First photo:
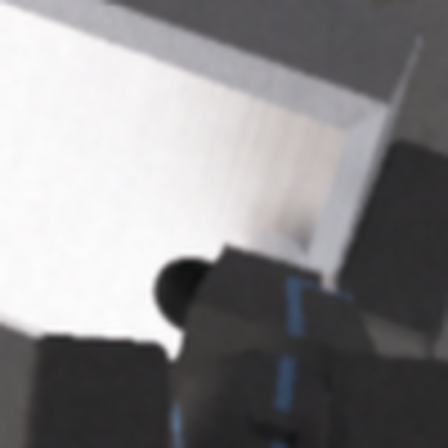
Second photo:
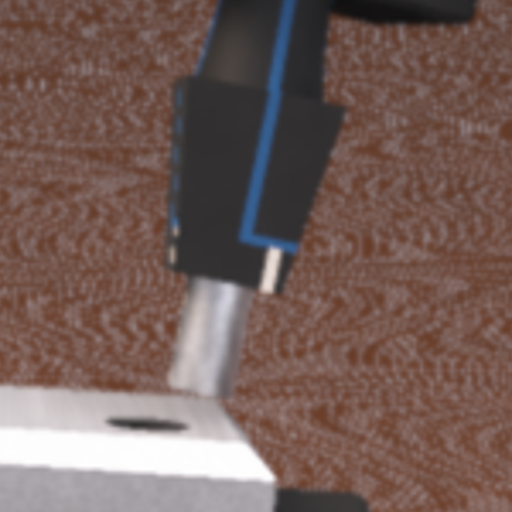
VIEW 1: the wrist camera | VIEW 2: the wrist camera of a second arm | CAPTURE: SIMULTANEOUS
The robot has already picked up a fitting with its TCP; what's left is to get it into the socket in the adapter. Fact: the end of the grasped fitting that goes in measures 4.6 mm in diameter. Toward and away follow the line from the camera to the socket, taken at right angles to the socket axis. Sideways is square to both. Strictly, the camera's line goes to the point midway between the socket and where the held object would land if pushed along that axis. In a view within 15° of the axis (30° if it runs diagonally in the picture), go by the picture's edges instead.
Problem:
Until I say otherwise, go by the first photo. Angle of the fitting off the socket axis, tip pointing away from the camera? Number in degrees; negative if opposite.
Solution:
5
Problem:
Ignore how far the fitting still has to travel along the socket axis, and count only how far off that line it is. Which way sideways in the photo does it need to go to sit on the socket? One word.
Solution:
left
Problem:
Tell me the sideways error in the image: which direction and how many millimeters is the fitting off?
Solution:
Right, 3.2 mm
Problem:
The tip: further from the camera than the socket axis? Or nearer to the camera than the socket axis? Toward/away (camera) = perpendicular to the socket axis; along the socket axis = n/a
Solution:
Nearer
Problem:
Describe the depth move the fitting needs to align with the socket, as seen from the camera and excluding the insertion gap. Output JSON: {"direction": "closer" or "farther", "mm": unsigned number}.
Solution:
{"direction": "farther", "mm": 5.4}
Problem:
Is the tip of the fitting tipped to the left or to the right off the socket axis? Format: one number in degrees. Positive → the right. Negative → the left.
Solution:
-8
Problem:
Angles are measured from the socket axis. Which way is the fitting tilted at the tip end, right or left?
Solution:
Left
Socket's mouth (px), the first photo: (195, 296)
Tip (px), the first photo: (269, 264)
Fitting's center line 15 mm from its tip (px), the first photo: (260, 374)
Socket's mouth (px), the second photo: (147, 424)
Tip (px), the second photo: (200, 392)
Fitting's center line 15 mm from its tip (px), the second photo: (240, 181)
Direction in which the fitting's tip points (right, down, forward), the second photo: [-0.21, 0.98, -0.08]
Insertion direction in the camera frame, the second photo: [-0.04, 1.00, -0.04]
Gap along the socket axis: 1.7 mm
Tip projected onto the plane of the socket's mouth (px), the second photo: (199, 416)
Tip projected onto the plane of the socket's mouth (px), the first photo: (275, 252)
